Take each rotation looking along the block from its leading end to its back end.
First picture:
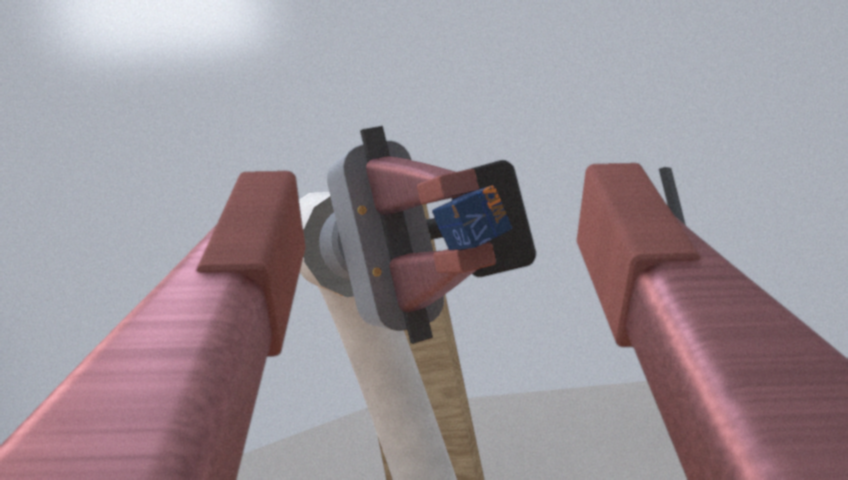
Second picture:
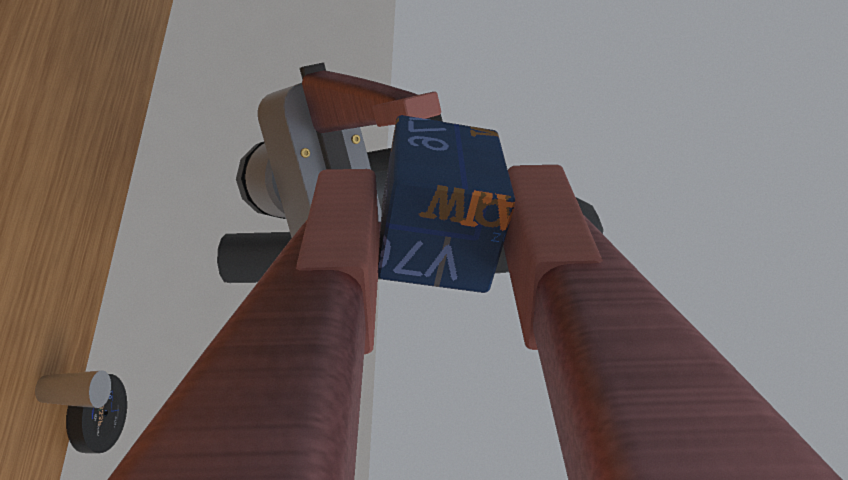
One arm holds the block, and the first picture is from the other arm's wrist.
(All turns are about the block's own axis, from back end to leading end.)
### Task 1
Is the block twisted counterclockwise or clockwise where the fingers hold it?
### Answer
counterclockwise

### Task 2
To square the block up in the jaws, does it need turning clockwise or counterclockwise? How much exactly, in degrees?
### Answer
clockwise, 11°
